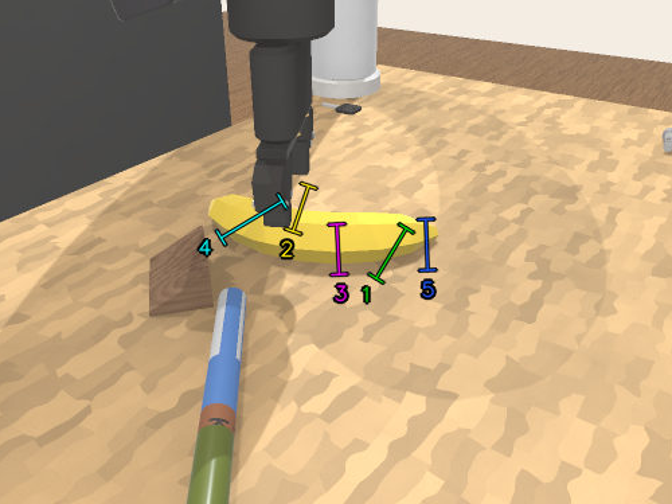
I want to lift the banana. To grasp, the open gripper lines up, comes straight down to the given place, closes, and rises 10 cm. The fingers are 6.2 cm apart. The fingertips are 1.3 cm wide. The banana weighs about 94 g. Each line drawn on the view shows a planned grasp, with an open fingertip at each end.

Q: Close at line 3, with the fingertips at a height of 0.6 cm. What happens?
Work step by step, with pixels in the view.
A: Open fingertips: (339, 274) and (336, 224)
Way in: clear.
The fingers overlap it by 2.3 cm from their tips.
Width at the pads: 3.3 cm
Once gripped, the pads press on it head-on.
Weight: about 94 g
Center of mass: (305, 229), 2.5 cm horizontally from the middle of where it's gripped
The pads can hold that.
Answer: It's held firmly, and lifts cleanly.
